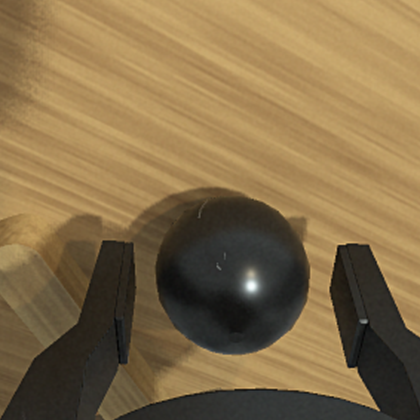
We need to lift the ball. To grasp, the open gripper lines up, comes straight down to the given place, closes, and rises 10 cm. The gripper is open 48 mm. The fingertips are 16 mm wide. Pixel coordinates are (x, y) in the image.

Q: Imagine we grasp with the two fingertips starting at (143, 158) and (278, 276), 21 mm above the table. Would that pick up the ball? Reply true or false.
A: false
